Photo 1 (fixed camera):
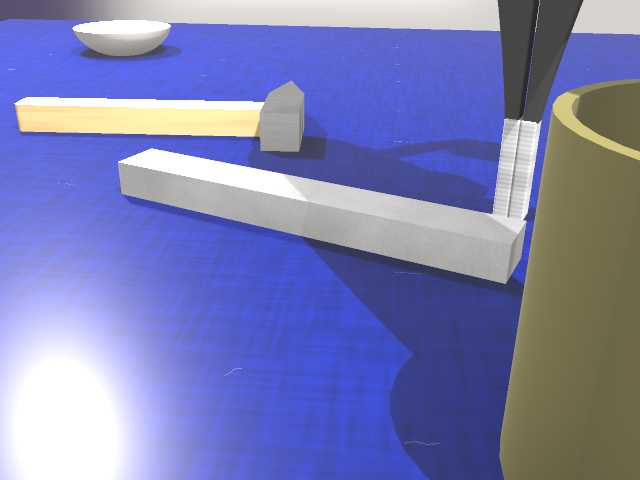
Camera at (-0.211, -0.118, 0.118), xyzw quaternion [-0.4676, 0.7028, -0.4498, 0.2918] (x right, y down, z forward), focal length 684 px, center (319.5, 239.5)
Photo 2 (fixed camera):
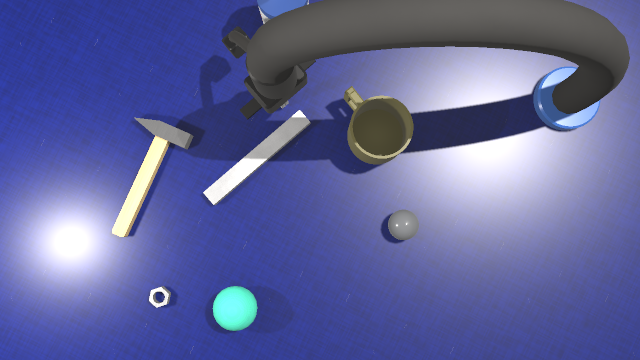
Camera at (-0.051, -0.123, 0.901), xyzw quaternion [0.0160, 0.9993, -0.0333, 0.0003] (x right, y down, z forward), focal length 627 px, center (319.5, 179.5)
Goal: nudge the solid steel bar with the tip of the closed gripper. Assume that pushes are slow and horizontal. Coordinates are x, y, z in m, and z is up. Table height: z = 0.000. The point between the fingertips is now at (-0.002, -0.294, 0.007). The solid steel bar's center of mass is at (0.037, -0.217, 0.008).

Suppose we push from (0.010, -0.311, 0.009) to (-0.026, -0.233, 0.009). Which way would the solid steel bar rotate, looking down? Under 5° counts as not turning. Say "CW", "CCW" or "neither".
CW
